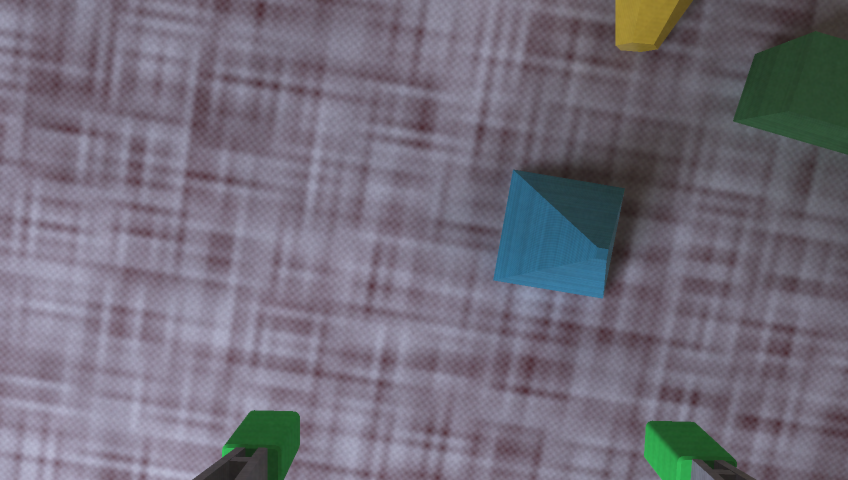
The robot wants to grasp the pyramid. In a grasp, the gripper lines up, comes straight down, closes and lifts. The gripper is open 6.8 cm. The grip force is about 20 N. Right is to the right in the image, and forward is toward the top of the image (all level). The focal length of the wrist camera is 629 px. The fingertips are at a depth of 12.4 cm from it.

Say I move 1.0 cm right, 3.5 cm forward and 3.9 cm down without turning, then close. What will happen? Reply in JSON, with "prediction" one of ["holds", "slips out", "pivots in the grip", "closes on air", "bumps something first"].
{"prediction": "holds"}
